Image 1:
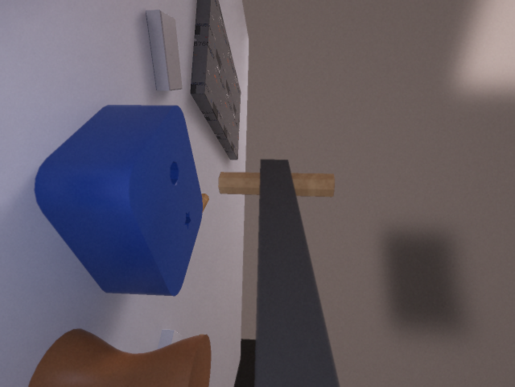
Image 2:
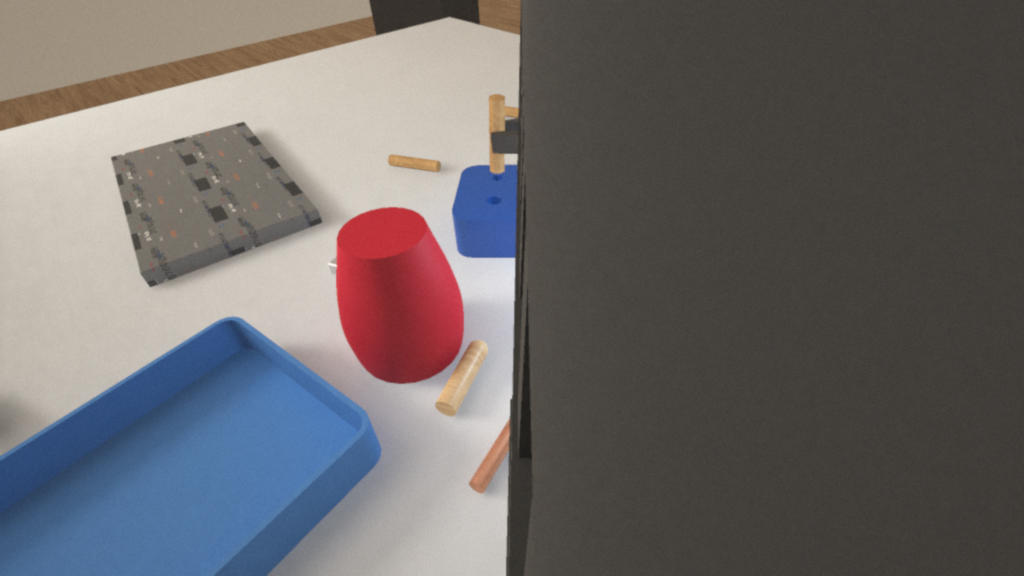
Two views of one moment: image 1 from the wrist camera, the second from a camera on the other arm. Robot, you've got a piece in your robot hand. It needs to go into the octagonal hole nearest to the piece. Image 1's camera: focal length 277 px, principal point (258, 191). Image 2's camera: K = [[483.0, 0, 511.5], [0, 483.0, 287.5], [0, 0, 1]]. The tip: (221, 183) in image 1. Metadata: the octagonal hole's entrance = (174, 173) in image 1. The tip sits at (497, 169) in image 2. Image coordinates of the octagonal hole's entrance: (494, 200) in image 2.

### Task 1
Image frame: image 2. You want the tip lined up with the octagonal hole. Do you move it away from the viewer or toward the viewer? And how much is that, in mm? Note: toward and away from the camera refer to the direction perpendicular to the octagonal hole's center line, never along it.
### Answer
2.1 mm toward

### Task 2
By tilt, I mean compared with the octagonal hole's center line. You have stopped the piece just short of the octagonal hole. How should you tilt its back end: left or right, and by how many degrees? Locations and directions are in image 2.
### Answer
Left, 3°

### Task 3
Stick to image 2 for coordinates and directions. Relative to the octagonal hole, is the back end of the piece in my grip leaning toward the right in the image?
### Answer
Yes

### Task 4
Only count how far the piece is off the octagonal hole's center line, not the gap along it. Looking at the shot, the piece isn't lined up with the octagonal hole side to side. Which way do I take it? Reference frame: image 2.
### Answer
Left

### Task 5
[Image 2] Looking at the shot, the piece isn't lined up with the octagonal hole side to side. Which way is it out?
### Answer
Right

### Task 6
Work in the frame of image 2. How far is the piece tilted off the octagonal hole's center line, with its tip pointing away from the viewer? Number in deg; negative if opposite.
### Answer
3

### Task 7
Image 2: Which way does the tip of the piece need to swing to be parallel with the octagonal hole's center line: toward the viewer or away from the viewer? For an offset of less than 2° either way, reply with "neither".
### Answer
toward

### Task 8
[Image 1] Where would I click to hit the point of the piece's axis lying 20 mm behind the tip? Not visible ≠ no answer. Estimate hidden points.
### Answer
(269, 184)

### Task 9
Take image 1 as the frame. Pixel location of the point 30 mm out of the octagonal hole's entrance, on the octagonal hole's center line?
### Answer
(246, 174)

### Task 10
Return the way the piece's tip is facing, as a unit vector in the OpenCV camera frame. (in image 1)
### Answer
[-0.99, -0.03, 0.14]

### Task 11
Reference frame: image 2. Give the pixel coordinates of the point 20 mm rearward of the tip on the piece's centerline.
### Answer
(497, 139)

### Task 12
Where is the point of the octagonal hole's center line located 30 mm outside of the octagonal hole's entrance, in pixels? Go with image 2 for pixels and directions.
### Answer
(491, 156)

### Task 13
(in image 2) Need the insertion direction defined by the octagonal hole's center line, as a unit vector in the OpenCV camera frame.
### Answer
[0.04, 0.74, 0.67]

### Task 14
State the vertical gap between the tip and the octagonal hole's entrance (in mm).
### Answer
19.8

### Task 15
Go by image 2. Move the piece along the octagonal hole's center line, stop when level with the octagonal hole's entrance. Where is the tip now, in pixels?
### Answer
(499, 198)

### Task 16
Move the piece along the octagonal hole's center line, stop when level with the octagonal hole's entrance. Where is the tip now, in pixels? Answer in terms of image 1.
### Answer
(173, 182)

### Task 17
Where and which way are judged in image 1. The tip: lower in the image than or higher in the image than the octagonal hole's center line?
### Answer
lower

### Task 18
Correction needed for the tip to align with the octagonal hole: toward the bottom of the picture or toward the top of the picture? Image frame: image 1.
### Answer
up
